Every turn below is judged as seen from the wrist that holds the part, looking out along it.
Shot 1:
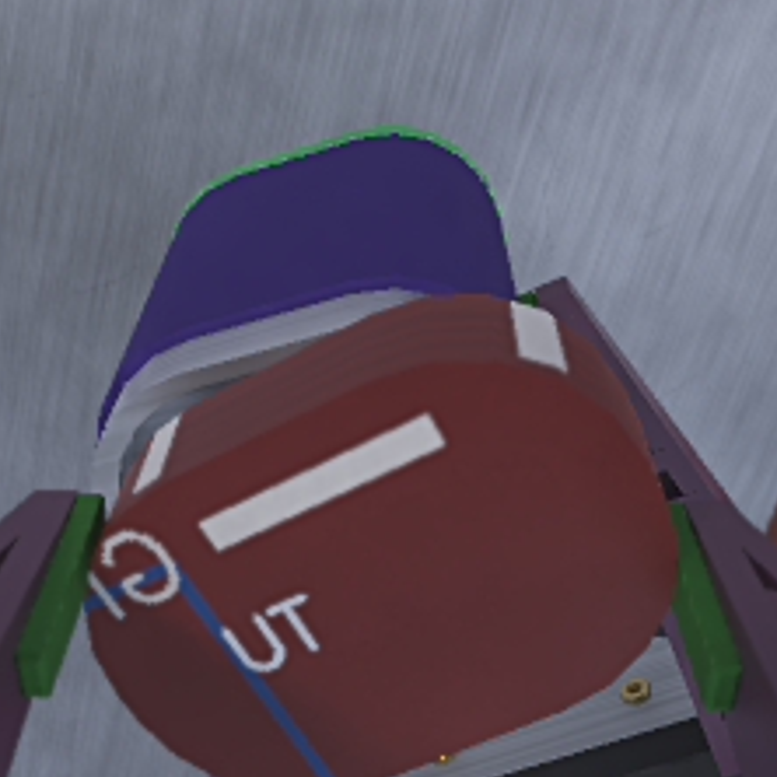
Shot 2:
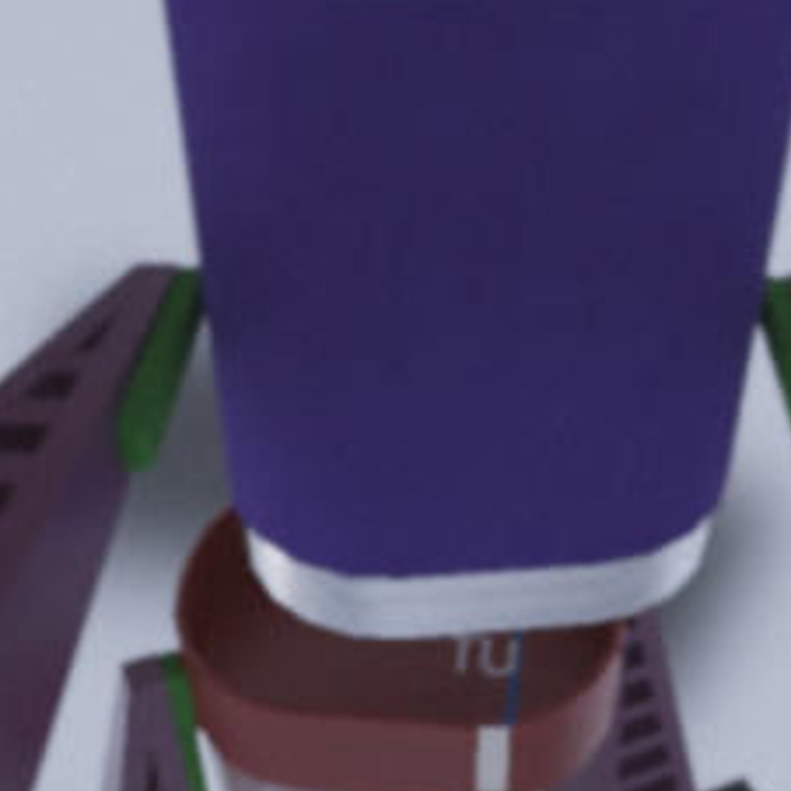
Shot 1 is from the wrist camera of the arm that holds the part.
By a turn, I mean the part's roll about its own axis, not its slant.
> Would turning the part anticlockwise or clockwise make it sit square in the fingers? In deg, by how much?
Clockwise, 29 deg
